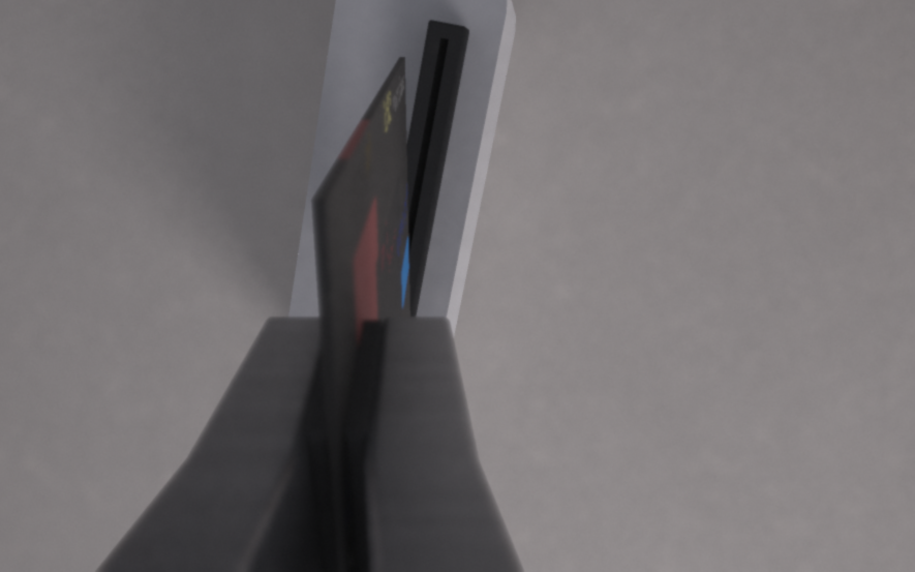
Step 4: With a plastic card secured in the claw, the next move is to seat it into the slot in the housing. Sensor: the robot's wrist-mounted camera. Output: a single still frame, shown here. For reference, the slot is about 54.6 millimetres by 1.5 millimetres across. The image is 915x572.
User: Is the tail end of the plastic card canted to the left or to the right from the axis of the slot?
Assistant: Right
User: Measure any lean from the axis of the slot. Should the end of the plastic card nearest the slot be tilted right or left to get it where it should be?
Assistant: right
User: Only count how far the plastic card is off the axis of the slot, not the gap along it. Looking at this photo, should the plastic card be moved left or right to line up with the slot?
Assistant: It should be moved right.
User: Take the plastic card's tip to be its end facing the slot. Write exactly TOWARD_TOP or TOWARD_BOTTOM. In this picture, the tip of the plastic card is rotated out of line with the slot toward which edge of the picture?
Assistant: TOWARD_TOP
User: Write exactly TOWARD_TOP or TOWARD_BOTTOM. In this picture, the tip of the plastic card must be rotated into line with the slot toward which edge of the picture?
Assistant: TOWARD_BOTTOM
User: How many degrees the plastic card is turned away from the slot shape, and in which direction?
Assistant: 10° counterclockwise
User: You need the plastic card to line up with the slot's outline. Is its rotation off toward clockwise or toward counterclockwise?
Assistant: It's off toward counterclockwise.
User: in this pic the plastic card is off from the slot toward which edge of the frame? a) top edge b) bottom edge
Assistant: b
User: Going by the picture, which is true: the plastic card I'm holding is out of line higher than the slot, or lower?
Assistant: lower
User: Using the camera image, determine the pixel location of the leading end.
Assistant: (405, 213)
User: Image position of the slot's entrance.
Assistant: (417, 189)
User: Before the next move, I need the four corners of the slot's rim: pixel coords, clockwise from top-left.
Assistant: (439, 42), (447, 44), (396, 324), (389, 322)
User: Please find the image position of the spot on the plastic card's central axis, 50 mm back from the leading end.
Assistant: (382, 339)
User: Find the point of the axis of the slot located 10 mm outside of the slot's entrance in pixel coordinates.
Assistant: (407, 195)
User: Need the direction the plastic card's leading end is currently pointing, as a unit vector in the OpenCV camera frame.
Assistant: [0.00, -0.35, 0.94]
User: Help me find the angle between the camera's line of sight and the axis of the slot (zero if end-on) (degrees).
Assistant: 11 degrees
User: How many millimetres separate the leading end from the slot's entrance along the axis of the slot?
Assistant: Hard to tell when looking along the axis: probably 0 to 15 mm. A side view would settle it.
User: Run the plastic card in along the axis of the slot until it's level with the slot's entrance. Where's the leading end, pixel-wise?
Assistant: (412, 208)
